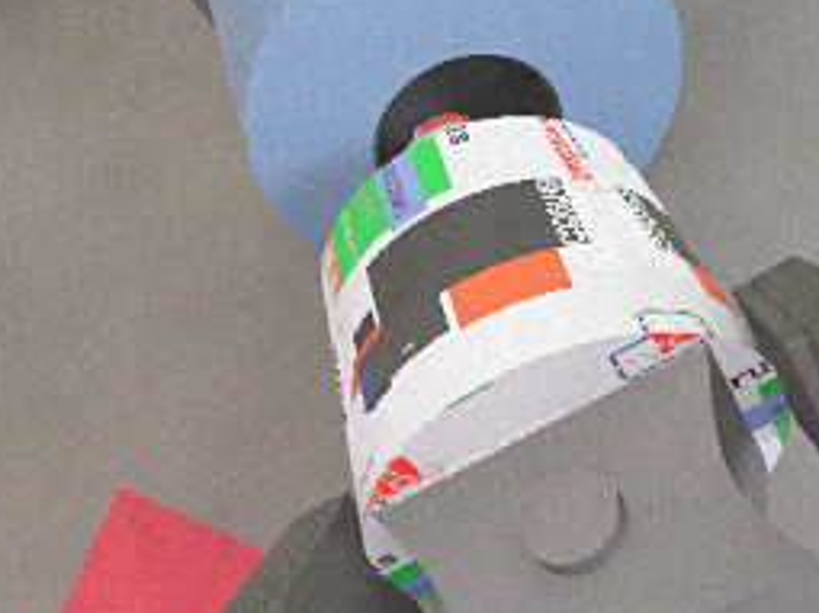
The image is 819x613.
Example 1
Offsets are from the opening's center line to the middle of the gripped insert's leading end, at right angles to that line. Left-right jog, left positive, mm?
-3.9 mm
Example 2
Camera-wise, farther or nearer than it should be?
Nearer
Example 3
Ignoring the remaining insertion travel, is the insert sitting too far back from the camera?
No.
